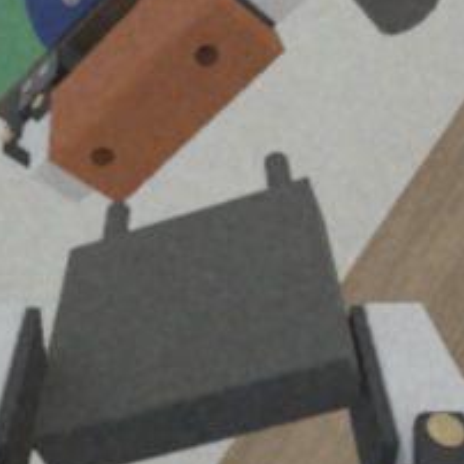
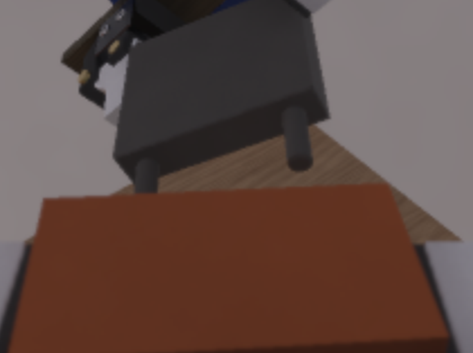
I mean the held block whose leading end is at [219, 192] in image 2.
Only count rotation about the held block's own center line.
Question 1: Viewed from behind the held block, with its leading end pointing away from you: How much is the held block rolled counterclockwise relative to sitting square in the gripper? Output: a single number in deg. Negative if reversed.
21
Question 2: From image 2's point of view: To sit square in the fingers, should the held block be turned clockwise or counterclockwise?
counterclockwise
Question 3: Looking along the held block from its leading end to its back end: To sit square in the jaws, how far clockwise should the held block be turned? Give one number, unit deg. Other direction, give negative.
-21
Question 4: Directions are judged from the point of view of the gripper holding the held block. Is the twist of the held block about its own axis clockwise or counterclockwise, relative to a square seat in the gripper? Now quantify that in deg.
counterclockwise, 21 degrees
